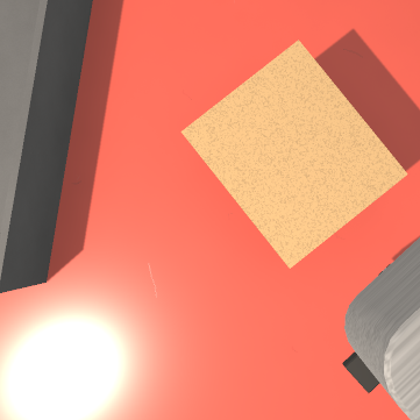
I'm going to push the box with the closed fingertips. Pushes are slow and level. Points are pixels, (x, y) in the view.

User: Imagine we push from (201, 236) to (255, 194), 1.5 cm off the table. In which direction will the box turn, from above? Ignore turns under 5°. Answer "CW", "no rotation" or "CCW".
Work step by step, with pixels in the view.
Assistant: In the view, it goes mostly right.
The center of mass is at (290, 163). Projected to the push's height, it's at (288, 167).
The push's line passes through the center of mass.
Pushing right, through the center of mass, slides it with almost no turn.
Answer: no rotation
